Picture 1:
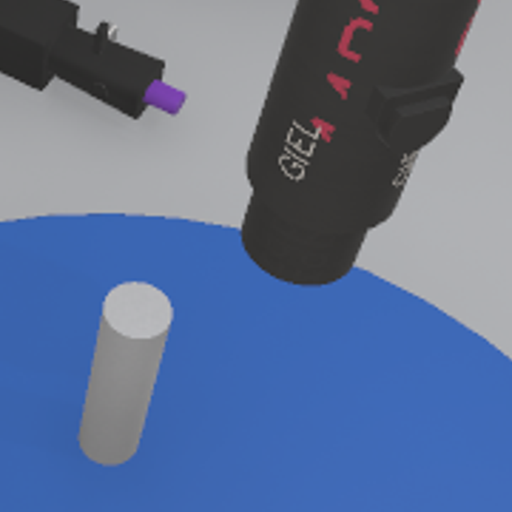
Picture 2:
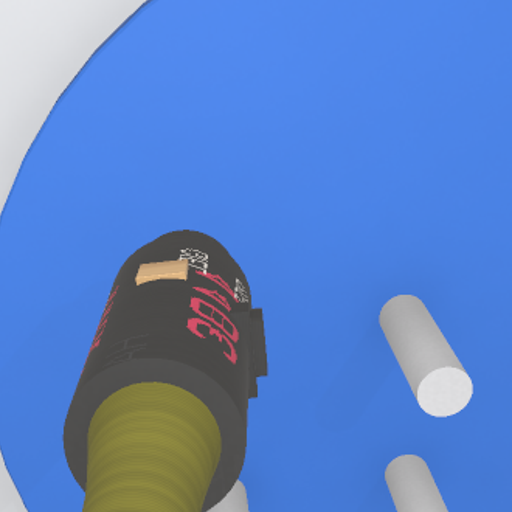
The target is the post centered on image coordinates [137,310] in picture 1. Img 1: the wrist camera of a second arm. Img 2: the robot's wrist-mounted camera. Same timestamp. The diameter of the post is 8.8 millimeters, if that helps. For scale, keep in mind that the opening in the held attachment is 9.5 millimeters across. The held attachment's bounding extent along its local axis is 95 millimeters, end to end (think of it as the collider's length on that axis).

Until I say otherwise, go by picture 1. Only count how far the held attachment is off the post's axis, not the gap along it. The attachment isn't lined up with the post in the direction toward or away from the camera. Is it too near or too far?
Too far
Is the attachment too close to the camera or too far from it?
Too far
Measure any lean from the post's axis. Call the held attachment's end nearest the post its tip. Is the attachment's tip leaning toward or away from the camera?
It's leaning toward the camera.
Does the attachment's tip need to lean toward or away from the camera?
It needs to lean away from the camera.
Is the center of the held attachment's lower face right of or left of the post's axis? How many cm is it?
Right, 1.73 cm
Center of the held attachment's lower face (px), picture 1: (298, 243)
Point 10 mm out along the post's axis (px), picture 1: (148, 262)
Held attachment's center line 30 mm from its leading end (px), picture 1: (364, 64)
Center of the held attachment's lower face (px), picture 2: (185, 281)
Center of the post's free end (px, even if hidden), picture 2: (212, 420)
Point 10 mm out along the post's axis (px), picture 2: (215, 450)
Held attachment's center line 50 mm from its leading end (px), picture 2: (159, 415)
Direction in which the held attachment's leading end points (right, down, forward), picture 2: [0.07, -0.44, 0.90]
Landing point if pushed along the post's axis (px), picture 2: (185, 279)
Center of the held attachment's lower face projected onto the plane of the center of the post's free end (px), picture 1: (296, 247)
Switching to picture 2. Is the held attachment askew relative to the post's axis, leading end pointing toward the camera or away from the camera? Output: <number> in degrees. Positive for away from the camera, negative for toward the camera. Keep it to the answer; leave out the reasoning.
4
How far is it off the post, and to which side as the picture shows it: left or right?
2.5 mm to the left
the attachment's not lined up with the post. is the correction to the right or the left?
to the right
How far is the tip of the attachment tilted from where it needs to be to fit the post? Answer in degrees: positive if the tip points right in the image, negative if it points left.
+4°
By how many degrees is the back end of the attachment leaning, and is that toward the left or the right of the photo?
4°, toward the left.
